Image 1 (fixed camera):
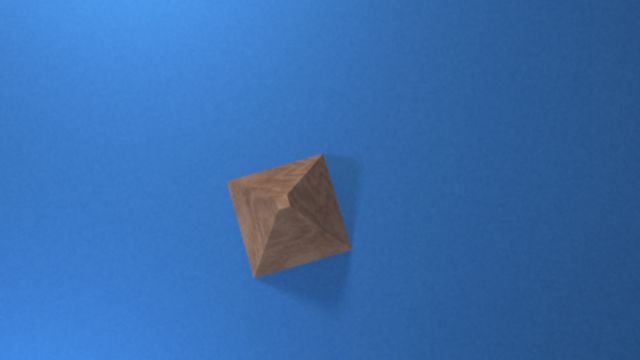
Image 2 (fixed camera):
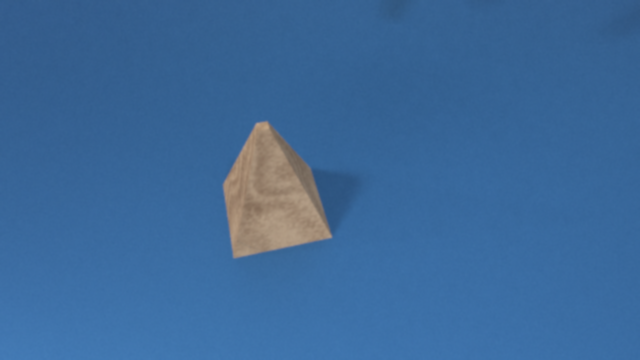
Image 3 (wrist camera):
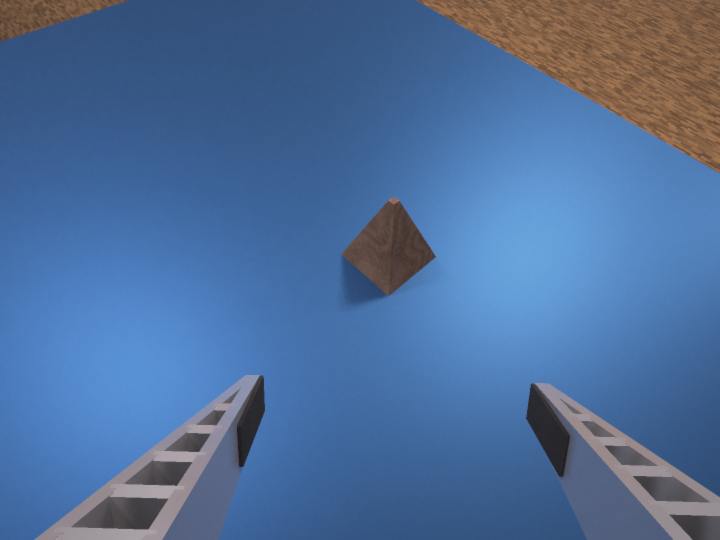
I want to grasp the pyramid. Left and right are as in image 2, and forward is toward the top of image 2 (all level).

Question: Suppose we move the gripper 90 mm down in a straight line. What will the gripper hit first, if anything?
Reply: Nothing
